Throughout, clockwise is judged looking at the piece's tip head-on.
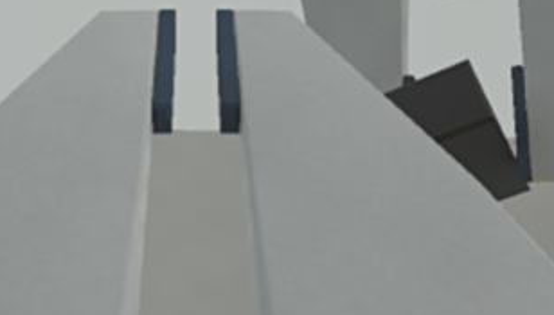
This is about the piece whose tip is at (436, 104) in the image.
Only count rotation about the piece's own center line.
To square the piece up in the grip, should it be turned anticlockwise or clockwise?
clockwise
